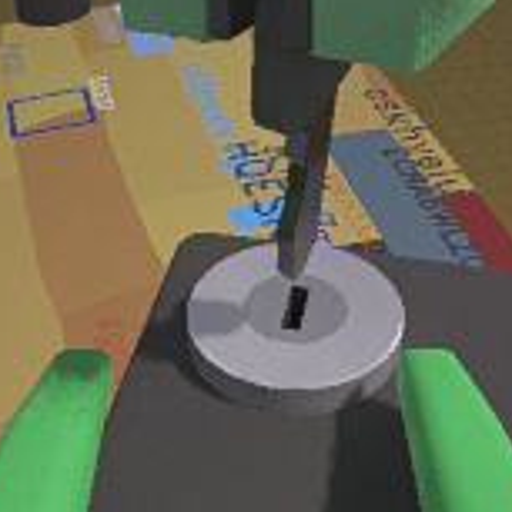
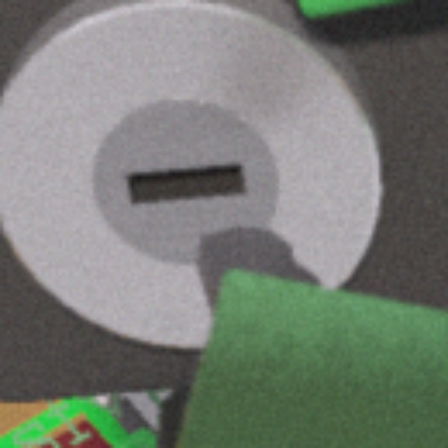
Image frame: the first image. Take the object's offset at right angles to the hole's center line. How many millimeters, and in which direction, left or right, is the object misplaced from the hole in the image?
0.6 mm, left

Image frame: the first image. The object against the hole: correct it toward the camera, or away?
away

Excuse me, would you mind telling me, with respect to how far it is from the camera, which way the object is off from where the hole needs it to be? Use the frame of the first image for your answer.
Too near the camera

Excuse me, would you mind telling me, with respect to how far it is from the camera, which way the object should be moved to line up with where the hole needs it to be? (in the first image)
Farther from the camera

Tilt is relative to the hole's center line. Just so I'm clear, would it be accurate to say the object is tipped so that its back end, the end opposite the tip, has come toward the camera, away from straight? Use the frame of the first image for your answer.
Yes

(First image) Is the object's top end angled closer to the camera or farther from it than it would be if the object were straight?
It's angled closer to the camera.

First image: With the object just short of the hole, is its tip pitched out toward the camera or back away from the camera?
Back away from the camera

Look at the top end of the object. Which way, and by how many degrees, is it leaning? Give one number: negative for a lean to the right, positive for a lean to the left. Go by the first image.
-3°

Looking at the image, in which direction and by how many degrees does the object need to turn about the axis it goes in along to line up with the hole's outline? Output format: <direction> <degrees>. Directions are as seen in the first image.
counterclockwise 16

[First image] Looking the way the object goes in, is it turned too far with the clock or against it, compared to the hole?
With it
